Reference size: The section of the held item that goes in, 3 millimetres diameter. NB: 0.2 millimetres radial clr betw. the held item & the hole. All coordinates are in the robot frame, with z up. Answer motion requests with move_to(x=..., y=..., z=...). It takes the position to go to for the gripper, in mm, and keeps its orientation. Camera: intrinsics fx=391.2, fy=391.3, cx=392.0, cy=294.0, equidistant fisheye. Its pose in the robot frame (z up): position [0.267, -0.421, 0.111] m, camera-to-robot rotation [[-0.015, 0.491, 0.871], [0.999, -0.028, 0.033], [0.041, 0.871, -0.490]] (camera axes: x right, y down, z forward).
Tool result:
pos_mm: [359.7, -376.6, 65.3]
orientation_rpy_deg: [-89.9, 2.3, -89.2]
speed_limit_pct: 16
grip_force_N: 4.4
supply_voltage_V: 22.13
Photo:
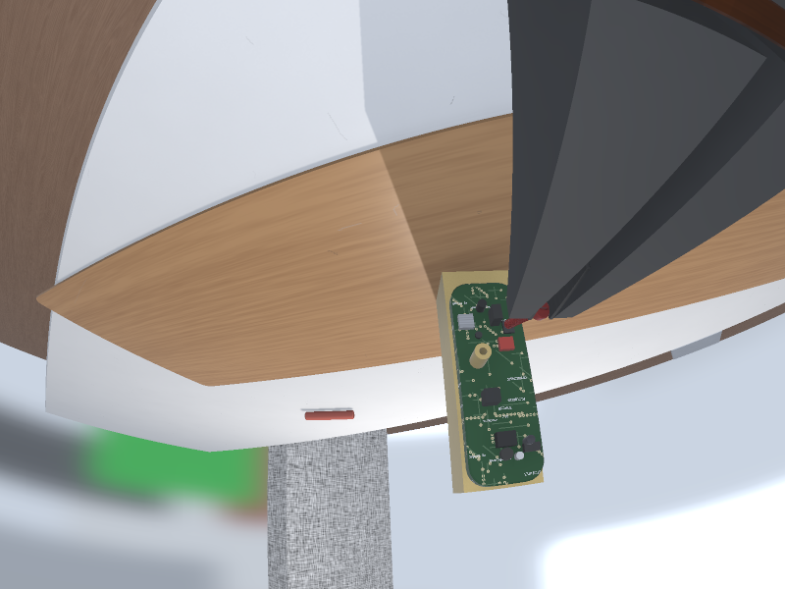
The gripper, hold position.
move_to(x=359.7, y=-376.6, z=65.3)

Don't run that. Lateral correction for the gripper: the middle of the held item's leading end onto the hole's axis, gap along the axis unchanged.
move_to(x=359.7, y=-373.9, z=56.9)
